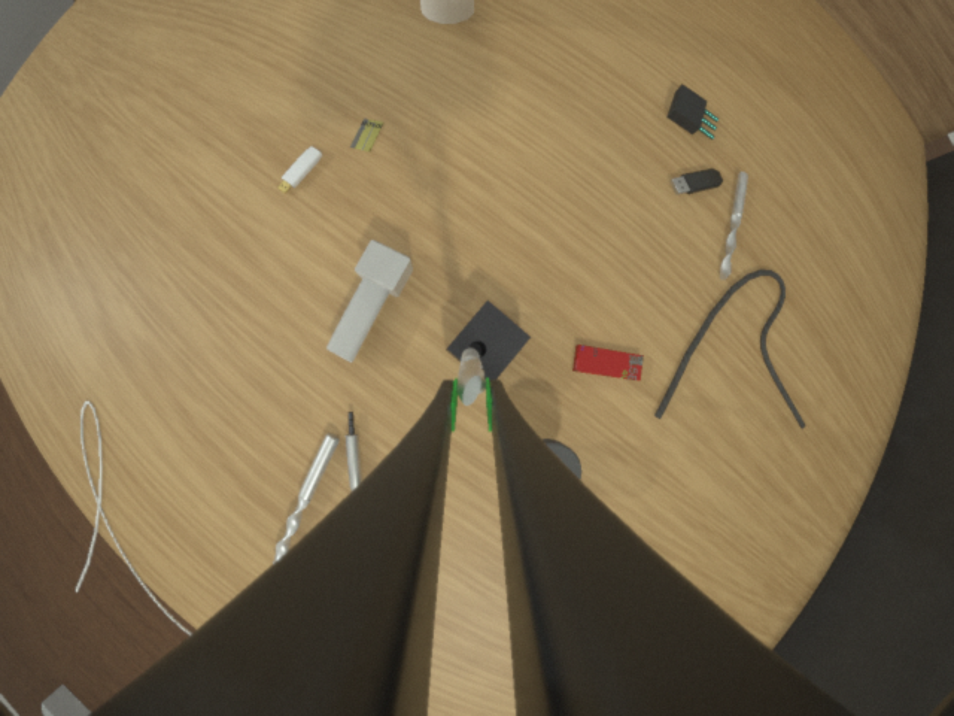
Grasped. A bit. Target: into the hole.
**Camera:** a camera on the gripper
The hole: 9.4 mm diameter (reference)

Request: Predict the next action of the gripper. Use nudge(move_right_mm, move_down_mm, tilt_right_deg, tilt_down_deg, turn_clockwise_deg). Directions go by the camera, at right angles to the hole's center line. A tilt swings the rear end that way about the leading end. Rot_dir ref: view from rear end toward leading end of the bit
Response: nudge(4.0, -3.9, 4, -6, 0)
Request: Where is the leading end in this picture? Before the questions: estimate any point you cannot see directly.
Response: (470, 356)
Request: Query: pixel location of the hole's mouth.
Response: (477, 349)
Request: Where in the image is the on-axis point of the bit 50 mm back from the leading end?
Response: (470, 367)
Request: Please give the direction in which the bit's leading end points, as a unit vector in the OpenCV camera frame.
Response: [-0.01, -0.08, 1.00]
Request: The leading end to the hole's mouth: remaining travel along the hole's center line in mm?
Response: Hard to tell from nearly end-on: about 0 to 12 mm. A look from the side would help.
